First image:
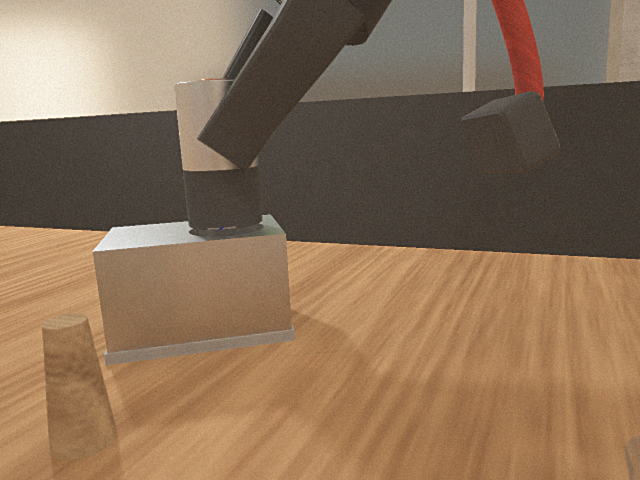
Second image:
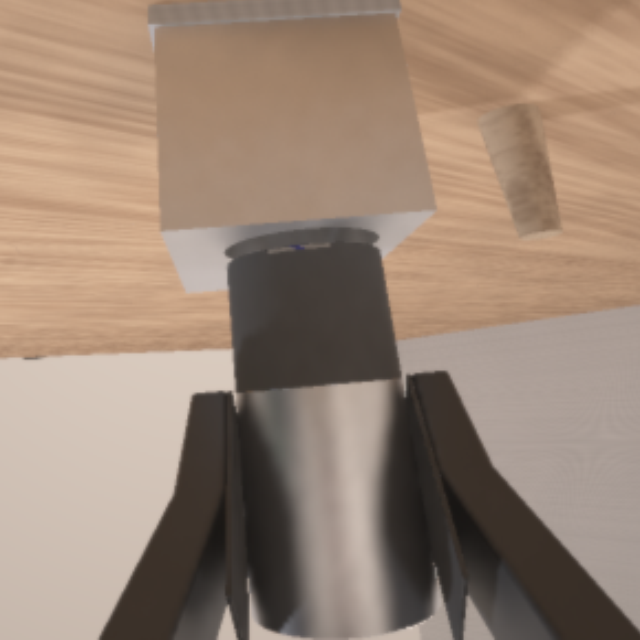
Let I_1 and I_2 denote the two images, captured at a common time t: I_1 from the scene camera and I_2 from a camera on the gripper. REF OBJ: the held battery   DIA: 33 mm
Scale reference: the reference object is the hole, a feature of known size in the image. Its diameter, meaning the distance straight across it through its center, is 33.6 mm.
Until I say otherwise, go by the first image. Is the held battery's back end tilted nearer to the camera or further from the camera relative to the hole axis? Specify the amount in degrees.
0.0°
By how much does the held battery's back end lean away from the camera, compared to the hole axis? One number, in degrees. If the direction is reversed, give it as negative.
0.0
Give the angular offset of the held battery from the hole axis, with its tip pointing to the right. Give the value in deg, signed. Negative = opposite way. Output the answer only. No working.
0.0
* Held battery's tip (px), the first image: [226, 223]
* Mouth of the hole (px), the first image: [226, 228]
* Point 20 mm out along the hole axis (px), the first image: [222, 184]
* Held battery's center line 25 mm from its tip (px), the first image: [221, 167]
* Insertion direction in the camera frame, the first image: [0.05, 0.97, 0.22]
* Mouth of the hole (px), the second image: [301, 246]
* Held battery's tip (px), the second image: [303, 258]
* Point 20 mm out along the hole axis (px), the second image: [313, 344]
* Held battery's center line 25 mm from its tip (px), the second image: [318, 385]
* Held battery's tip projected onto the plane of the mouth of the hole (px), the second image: [301, 246]
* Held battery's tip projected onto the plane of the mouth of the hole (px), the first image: [226, 228]
